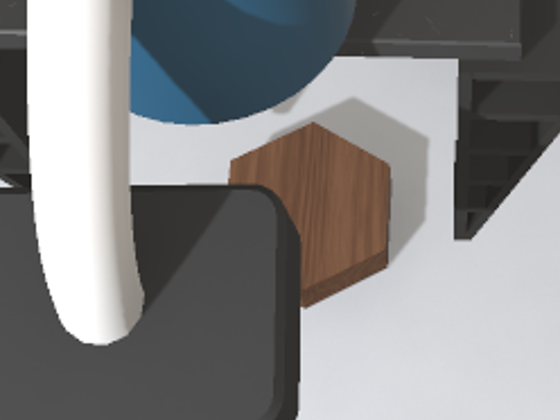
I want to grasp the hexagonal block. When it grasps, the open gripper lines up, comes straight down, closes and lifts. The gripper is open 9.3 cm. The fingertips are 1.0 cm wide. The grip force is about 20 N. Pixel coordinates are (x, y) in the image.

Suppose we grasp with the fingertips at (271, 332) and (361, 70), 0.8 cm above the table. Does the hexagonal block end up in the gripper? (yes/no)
yes
